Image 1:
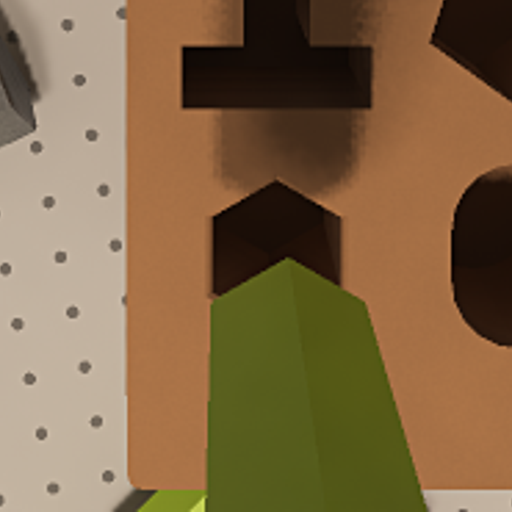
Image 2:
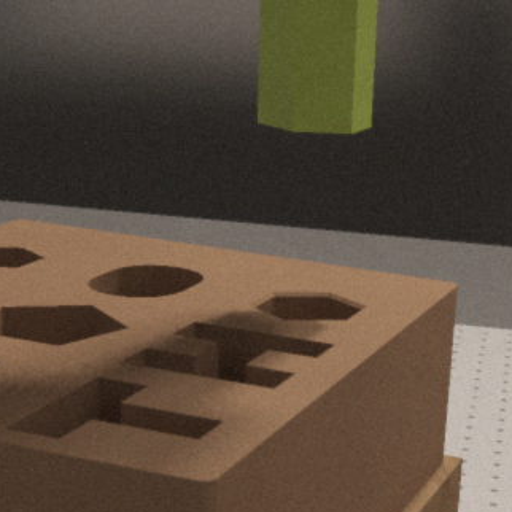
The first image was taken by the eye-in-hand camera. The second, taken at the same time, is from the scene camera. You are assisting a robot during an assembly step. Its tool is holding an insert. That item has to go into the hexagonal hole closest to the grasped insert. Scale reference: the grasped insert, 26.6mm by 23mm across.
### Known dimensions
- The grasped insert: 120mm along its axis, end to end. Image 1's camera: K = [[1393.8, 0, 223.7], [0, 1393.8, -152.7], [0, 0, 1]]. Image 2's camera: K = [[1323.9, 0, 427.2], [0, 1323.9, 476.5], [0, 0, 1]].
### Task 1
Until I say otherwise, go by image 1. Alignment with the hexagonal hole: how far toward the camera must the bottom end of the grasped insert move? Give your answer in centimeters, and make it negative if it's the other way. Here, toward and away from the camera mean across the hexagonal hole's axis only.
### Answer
+0.02
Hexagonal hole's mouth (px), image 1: [276, 256]
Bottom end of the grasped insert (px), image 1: [288, 346]
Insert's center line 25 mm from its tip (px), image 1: [296, 416]
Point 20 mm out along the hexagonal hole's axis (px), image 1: [280, 293]
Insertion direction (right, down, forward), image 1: [0.00, -0.01, 1.00]
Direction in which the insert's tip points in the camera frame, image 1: [0.00, -0.01, 1.00]
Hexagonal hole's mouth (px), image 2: [308, 305]
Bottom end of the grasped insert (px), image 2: [314, 124]
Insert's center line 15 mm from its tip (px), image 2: [317, 57]
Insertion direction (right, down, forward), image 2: [-0.07, 0.92, 0.38]
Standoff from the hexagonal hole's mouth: 4.33 cm
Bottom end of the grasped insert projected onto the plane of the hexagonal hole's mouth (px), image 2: [307, 305]
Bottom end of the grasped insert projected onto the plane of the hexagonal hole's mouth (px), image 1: [277, 257]
